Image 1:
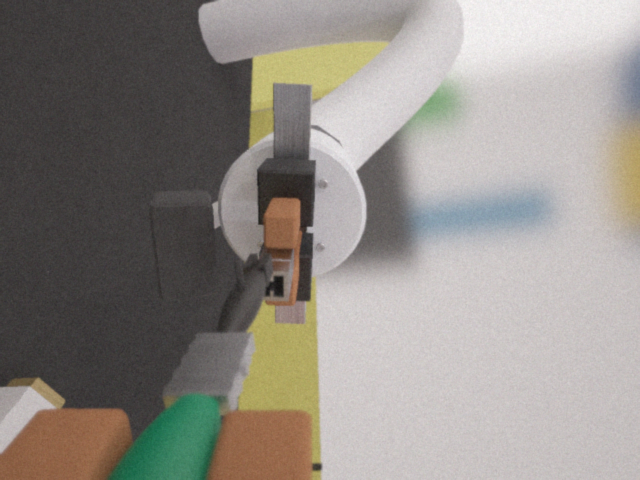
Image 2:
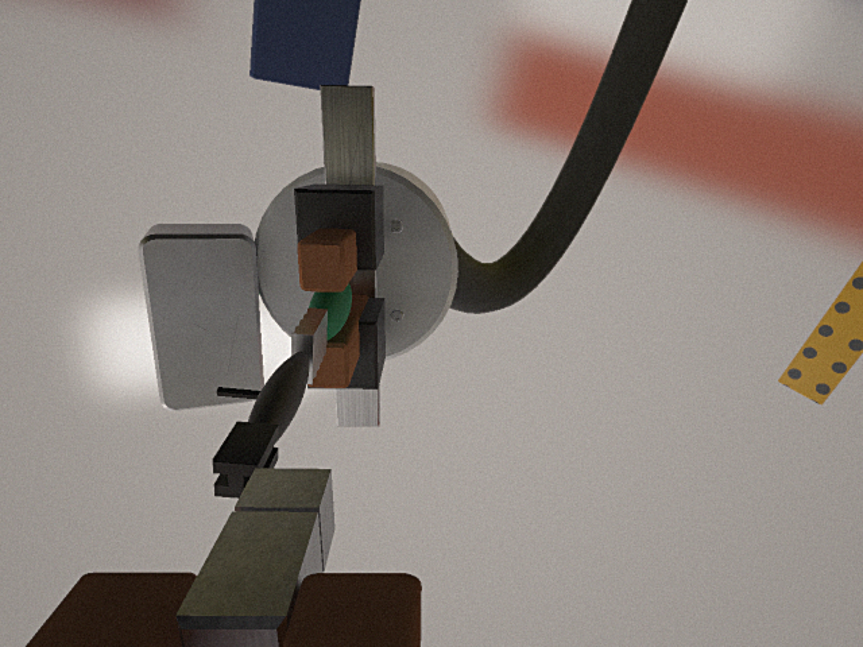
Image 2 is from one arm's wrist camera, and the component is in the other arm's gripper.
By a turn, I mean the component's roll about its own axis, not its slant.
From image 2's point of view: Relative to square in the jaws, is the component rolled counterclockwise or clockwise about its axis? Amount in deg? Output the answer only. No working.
5° clockwise
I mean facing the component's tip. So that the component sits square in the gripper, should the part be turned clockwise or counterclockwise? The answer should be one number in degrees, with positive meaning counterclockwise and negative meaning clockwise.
5
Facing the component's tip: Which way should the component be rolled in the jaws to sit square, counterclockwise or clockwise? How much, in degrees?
5° counterclockwise
